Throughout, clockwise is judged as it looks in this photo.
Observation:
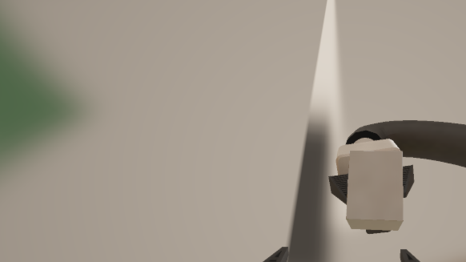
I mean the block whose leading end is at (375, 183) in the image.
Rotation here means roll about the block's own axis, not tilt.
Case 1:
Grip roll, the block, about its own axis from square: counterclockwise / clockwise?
clockwise
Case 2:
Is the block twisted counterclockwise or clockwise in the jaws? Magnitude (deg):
clockwise, 9.3°
